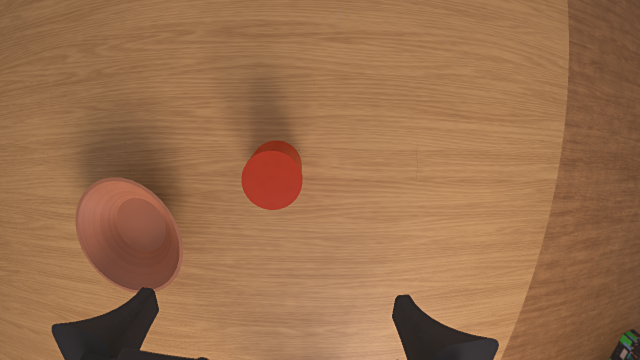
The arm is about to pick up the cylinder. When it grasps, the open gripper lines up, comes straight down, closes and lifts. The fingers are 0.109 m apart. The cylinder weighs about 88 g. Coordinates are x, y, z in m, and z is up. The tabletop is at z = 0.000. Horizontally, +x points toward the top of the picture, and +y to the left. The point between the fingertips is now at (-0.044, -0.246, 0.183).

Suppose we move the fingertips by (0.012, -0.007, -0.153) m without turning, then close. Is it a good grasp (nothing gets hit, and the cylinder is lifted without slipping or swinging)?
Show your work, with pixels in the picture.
Open fingertips: (229, 184) and (355, 186)
Their height above the table: 0.030 m
Way in: clear.
The fingers overlap it by 0.024 m from their tips.
Width at the pads: 0.046 m
Once gripped, the pads press on it about 10° from head-on.
Weight: about 88 g
Center of mass: (274, 172), 0.010 m horizontally from the middle of where it's gripped
The pads can hold that.
Answer: Yes

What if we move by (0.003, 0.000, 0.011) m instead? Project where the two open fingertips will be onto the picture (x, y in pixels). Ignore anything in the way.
(147, 308) and (400, 315)

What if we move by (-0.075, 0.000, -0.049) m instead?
(206, 345) and (363, 348)
